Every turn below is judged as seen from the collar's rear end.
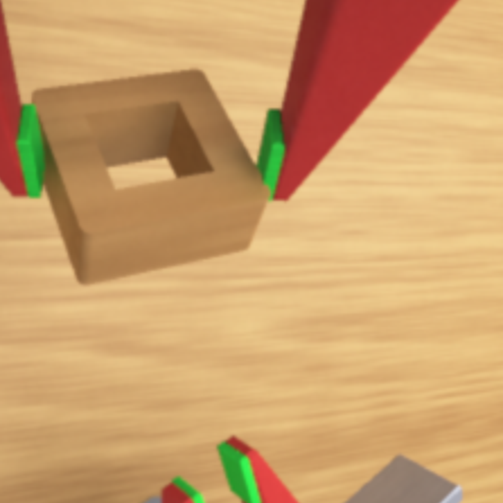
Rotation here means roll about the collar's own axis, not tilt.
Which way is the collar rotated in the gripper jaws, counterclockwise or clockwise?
Counterclockwise
